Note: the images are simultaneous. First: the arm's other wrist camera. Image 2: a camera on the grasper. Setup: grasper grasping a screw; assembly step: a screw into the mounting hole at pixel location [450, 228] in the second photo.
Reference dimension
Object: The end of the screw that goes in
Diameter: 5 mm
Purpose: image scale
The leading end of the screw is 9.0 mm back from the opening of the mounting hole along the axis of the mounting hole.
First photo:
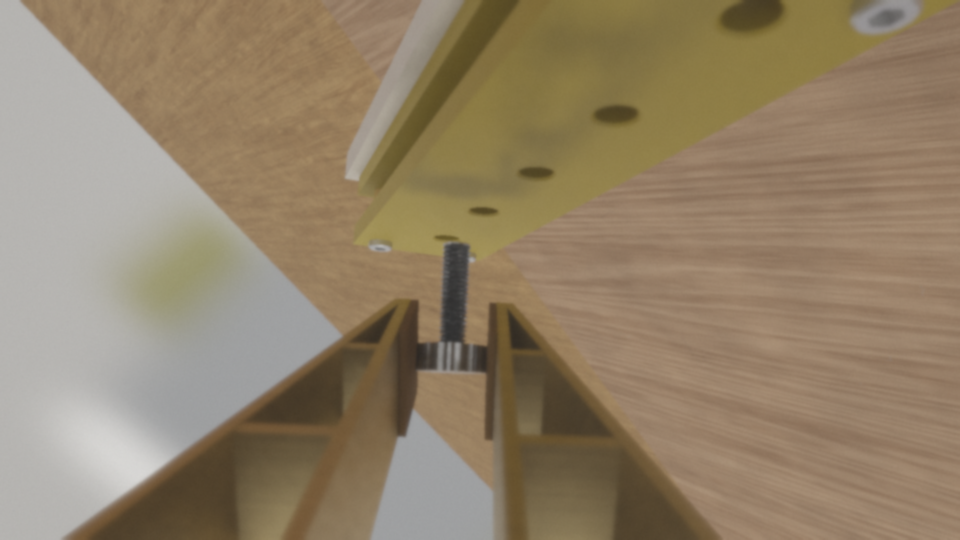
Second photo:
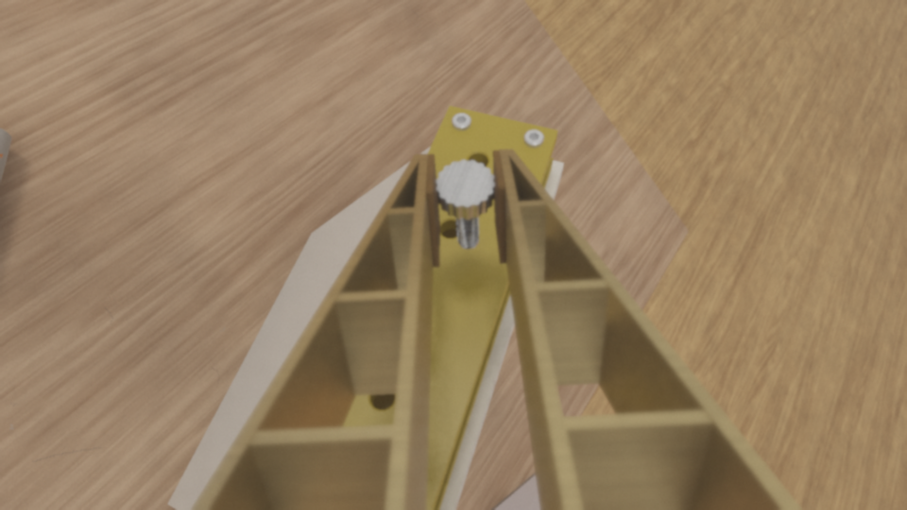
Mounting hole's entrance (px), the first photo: (483, 212)
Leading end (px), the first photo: (457, 244)
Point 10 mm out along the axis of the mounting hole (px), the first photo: (481, 263)
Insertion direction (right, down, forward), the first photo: [0.05, -0.98, 0.21]
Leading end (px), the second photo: (468, 240)
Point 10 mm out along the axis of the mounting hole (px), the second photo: (448, 206)
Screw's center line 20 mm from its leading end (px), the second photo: (465, 188)
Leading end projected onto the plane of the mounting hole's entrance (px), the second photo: (469, 259)
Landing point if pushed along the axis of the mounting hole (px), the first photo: (459, 195)

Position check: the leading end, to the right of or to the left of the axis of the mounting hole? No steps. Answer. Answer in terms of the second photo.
Right

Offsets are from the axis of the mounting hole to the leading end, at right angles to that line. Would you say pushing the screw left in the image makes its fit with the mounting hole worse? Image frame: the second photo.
No

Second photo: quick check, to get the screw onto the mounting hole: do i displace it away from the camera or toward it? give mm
away from the camera, 9.4 mm

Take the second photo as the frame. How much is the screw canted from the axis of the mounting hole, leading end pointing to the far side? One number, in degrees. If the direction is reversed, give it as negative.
-1

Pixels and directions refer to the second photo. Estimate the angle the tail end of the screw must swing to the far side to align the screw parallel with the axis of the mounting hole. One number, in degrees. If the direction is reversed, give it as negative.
-1
